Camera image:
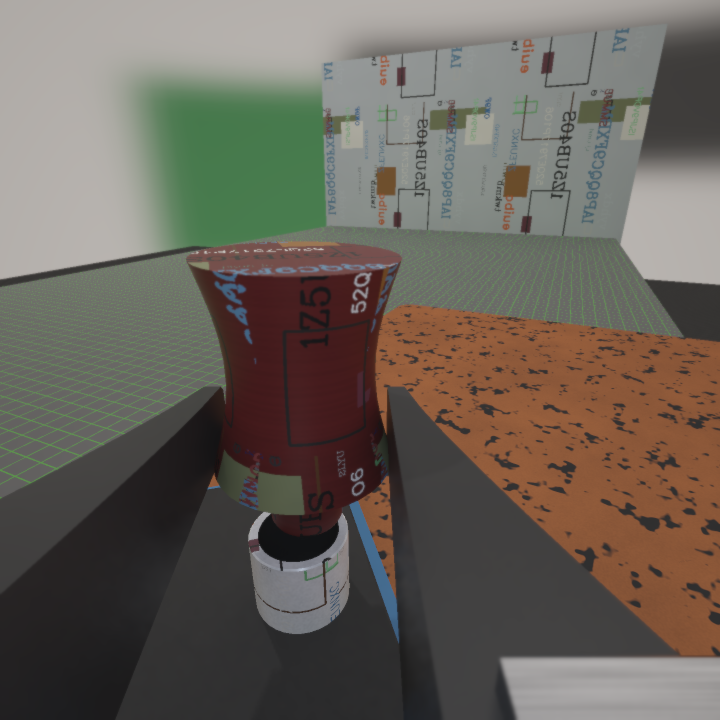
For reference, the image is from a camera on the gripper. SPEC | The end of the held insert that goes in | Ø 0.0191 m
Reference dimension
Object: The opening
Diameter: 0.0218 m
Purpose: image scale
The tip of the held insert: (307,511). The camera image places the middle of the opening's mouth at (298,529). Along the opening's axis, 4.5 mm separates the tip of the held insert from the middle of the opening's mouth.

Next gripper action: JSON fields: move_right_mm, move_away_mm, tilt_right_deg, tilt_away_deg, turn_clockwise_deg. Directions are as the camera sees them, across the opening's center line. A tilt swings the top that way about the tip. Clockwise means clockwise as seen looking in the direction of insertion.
{"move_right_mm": -2.6, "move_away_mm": -1.5, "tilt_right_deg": -1, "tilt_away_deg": 0, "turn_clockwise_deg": 0}

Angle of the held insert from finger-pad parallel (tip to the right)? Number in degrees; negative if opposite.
-1

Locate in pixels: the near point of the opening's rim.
(300,561)

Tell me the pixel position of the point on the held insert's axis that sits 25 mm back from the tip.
(304,432)

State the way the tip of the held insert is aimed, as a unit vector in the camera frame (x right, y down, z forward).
[-0.02, 0.93, 0.38]

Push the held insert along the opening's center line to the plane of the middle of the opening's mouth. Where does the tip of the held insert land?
(308,524)

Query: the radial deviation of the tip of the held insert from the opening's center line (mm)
3.0
